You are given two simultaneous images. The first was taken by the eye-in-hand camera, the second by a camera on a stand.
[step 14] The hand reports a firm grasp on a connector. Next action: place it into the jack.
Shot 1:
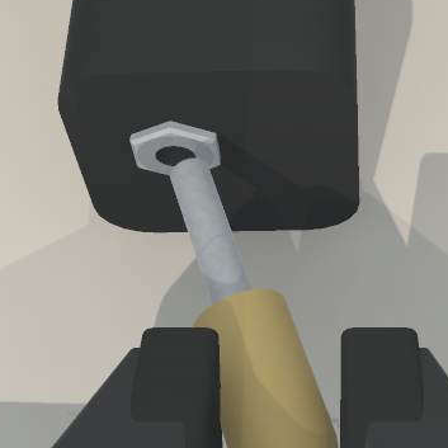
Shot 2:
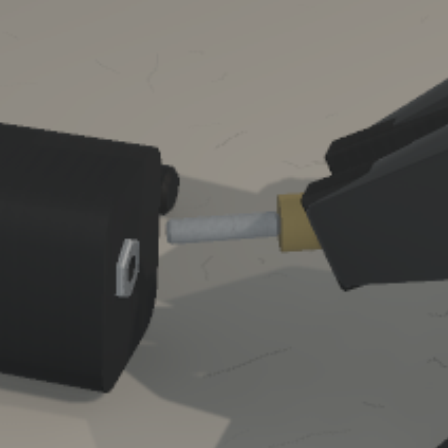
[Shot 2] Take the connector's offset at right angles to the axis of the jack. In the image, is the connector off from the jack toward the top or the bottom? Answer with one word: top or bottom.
top
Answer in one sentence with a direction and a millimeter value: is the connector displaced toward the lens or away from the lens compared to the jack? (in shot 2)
It is displaced 1.1 mm toward the lens.
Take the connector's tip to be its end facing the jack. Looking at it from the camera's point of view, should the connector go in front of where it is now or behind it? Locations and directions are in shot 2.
behind
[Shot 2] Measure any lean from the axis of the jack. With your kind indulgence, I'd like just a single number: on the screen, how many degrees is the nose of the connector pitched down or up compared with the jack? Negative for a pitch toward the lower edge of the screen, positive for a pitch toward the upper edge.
-14°
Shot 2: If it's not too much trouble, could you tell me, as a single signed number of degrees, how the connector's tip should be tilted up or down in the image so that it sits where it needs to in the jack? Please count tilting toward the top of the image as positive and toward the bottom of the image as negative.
+14°
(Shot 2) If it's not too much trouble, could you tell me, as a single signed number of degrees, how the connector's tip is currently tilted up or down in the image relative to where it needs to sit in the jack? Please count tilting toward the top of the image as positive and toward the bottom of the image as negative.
-14°
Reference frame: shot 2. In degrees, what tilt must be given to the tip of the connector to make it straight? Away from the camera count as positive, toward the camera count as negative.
+15°
